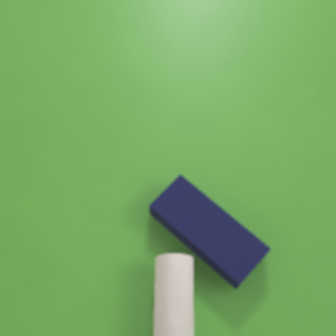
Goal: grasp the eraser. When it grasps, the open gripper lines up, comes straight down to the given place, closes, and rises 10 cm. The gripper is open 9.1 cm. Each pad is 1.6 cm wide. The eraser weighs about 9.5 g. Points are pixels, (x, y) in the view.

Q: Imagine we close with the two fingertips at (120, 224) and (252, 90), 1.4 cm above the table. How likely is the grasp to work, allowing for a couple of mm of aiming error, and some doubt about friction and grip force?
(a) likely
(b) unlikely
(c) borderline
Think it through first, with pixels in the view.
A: Way in: clear.
Between the pads: nothing. They close 0.2 cm short of it.
Answer: b
